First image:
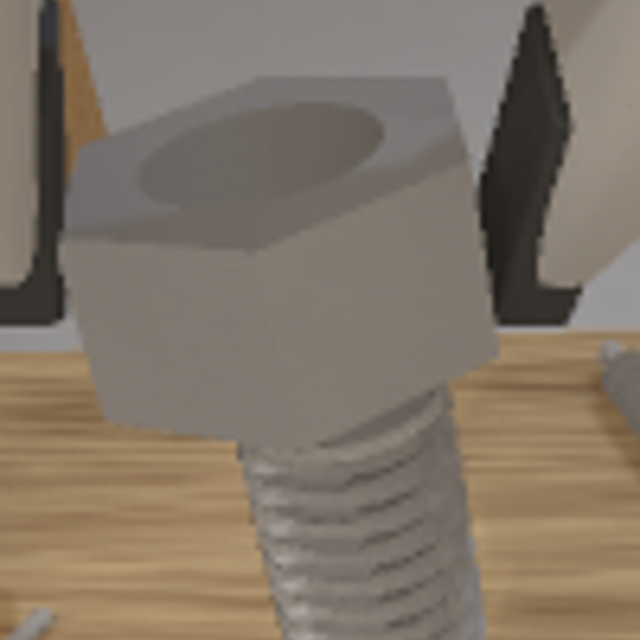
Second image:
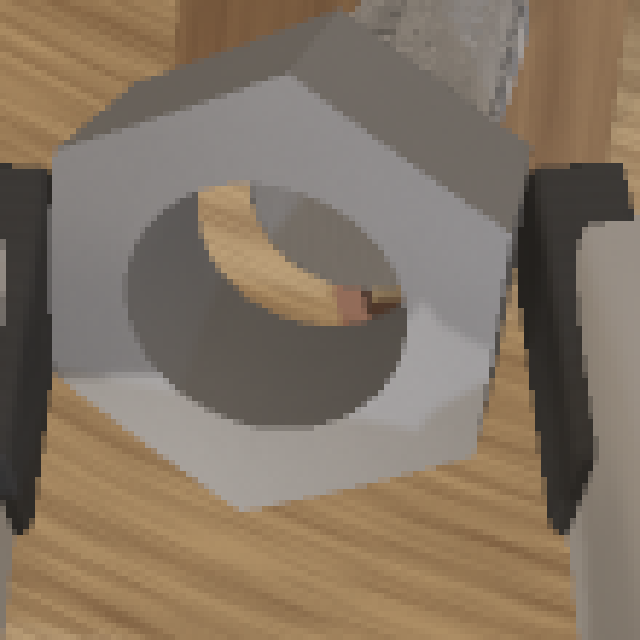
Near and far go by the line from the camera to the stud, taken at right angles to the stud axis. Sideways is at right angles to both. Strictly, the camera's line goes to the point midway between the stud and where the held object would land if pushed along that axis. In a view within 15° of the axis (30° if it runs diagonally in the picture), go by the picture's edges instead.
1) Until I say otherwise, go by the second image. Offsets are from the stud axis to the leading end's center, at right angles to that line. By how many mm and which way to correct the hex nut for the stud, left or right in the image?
2.3 mm right
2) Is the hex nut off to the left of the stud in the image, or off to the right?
It's off to the left.
